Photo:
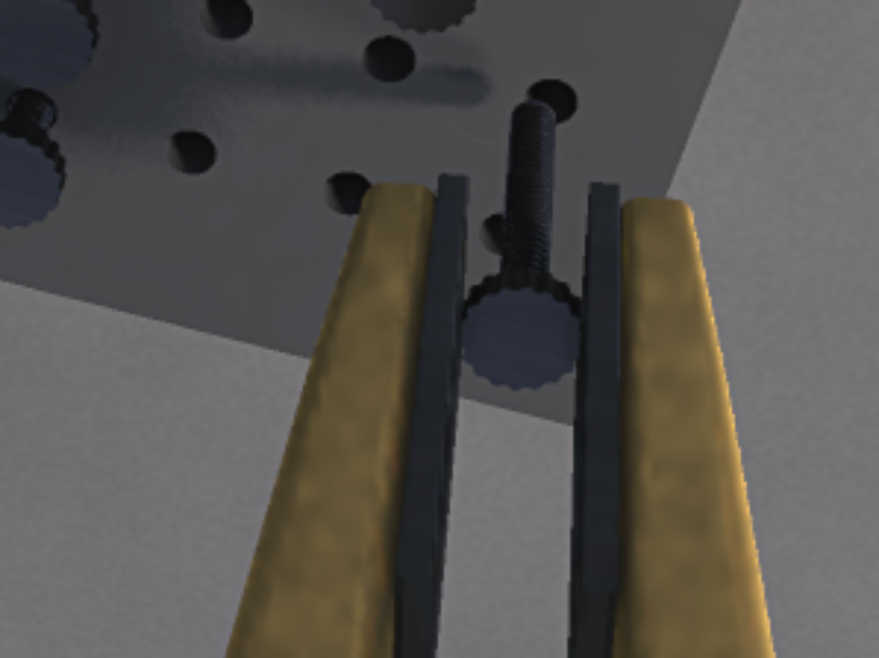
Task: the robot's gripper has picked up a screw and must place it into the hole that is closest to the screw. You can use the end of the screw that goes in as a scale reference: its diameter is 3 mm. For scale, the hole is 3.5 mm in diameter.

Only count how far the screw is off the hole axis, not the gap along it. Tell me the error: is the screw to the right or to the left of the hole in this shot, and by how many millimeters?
To the left, 1.1 millimeters
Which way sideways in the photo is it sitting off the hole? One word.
left
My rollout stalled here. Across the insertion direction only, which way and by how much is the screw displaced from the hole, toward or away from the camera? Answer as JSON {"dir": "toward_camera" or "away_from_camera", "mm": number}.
{"dir": "toward_camera", "mm": 0.7}
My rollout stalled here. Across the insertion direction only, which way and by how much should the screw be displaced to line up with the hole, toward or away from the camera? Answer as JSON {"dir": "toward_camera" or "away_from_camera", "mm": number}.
{"dir": "away_from_camera", "mm": 0.7}
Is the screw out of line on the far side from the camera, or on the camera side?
On the camera side, 0.7 mm.
